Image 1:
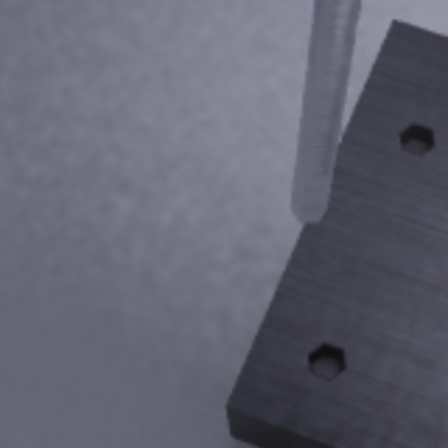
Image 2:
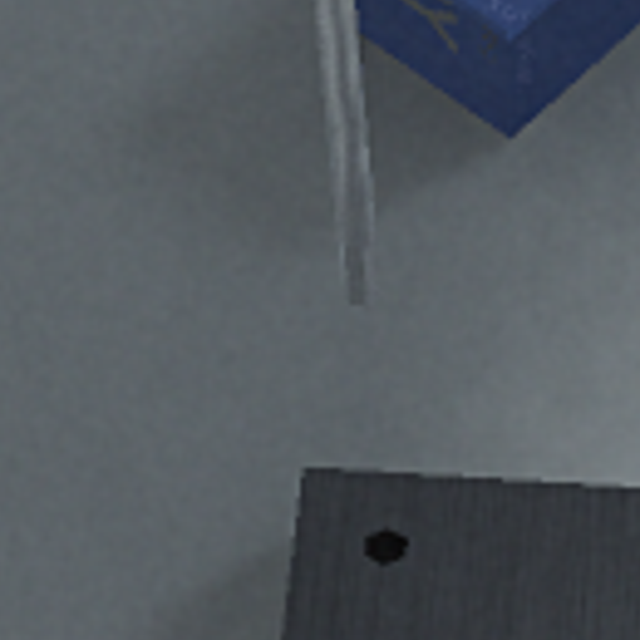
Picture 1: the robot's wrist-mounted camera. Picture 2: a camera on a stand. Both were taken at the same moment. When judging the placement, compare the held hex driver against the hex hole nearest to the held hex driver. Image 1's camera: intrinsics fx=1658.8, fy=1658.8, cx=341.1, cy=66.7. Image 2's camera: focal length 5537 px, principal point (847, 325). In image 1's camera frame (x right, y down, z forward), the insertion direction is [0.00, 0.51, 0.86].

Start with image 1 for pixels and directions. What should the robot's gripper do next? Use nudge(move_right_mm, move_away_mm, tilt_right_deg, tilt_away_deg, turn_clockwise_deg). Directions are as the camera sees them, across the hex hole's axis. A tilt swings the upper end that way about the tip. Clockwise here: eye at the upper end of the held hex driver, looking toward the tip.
nudge(1.6, 0.4, -4, 2, 22)
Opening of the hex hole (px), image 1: (327, 360)
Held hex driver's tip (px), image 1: (308, 209)
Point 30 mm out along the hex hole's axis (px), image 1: (326, 245)
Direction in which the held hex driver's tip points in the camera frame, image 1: [-0.07, 0.48, 0.88]
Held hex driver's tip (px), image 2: (362, 293)
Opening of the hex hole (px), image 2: (385, 545)
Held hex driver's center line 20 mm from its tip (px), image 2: (350, 171)
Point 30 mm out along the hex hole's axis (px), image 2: (375, 362)
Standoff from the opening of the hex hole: 38.8 mm
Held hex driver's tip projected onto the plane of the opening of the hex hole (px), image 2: (376, 533)
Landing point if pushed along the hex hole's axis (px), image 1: (312, 364)
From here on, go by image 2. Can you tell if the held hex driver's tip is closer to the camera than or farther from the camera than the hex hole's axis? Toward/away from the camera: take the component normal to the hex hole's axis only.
Farther
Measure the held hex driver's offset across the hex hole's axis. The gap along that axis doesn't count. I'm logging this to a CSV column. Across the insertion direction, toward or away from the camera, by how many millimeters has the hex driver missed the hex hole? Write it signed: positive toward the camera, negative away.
-1.4
